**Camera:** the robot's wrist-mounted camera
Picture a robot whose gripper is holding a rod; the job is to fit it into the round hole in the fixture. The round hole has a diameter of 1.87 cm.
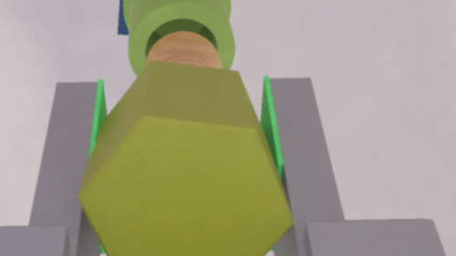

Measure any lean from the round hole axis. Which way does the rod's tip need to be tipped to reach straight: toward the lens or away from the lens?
Toward the lens, by 12°.

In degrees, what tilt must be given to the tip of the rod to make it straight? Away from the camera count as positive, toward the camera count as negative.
-12°

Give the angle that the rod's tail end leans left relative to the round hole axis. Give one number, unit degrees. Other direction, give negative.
1

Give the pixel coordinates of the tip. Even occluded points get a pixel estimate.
(183, 65)

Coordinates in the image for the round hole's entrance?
(181, 52)

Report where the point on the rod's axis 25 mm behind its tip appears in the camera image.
(183, 98)

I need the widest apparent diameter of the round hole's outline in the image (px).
73

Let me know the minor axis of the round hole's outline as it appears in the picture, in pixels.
64

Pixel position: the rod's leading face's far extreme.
(185, 93)

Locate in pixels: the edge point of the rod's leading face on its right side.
(212, 62)

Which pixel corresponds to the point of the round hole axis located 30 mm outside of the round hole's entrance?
(188, 114)

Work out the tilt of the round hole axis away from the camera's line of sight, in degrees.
27

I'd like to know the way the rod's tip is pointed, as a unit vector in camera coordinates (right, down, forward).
[0.00, -0.28, 0.96]

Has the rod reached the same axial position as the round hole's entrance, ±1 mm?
no

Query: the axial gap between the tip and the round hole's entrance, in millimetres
7.5

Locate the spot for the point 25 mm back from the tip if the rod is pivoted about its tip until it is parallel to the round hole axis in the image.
(189, 120)

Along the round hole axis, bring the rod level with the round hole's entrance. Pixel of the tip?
(181, 51)

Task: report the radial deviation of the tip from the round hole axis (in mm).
0.0
